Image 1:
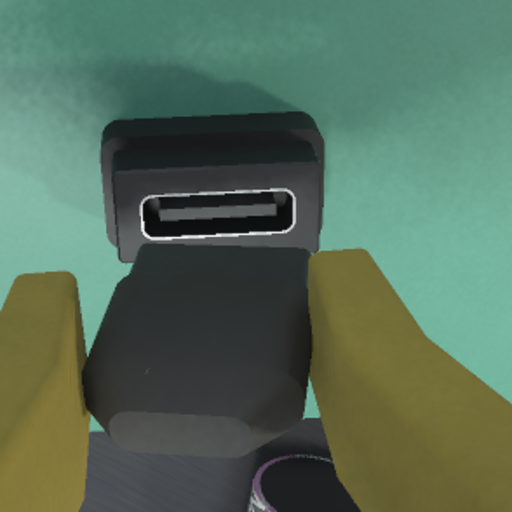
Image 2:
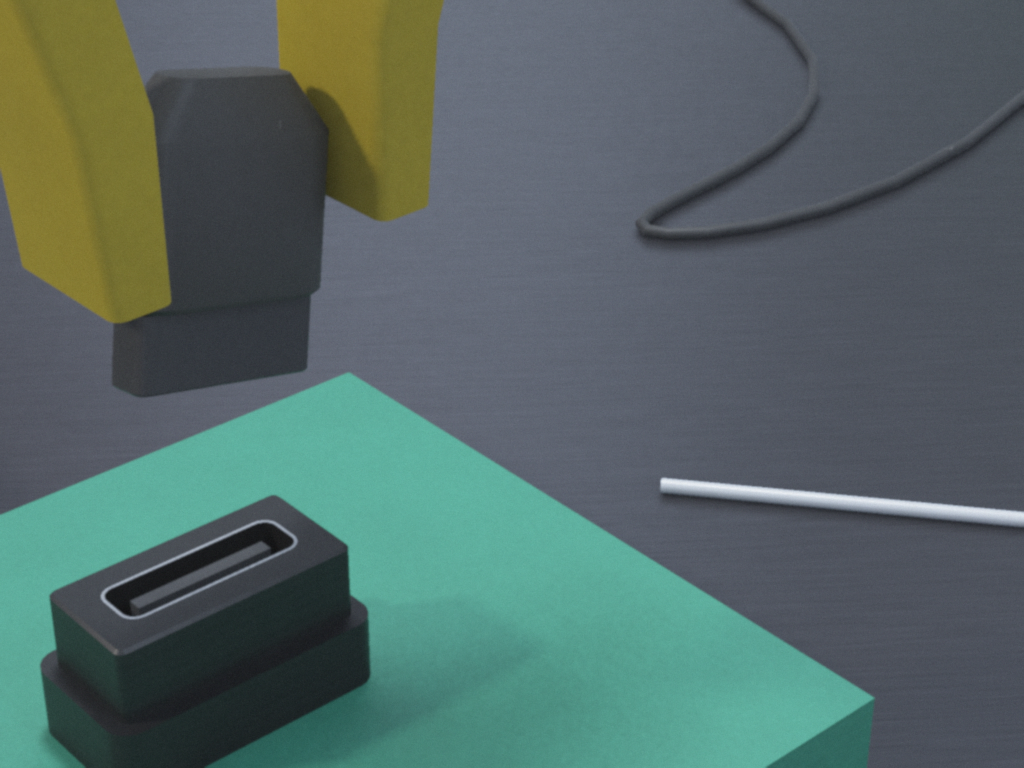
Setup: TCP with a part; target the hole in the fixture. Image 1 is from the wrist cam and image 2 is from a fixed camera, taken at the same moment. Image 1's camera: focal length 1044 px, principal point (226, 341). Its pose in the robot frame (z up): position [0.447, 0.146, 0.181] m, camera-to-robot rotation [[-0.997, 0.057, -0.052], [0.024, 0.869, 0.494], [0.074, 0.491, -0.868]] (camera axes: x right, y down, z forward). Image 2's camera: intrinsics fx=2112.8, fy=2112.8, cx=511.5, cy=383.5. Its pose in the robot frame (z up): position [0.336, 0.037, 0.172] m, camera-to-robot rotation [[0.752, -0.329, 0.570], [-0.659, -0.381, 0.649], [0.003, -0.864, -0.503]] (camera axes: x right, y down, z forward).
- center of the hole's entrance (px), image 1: (218, 214)
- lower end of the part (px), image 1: (225, 264)
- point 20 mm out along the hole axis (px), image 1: (228, 271)
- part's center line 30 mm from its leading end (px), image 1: (184, 419)
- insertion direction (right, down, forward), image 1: [-0.07, -0.49, 0.87]
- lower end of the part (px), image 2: (211, 377)
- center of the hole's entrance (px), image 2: (201, 568)
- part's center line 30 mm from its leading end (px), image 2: (223, 96)
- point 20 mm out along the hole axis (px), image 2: (188, 417)
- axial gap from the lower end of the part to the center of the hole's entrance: 26.5 mm
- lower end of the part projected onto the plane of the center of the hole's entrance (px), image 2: (227, 581)
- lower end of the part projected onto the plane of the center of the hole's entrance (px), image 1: (212, 189)

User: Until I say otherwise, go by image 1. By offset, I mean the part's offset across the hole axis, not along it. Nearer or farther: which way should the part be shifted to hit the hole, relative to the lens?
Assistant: Farther

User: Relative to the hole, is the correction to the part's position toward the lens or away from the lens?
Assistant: Away from the lens

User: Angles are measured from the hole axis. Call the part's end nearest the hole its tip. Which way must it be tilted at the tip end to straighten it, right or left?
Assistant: left

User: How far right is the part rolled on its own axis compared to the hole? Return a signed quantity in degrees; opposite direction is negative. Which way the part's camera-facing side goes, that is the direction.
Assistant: -1

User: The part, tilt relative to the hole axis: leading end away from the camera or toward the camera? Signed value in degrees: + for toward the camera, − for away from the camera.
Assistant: 6

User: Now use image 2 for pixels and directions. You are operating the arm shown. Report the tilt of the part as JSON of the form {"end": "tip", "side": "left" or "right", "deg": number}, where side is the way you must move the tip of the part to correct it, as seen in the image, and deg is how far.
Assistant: {"end": "tip", "side": "right", "deg": 7}

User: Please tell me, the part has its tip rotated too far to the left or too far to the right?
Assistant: Too far to the left.
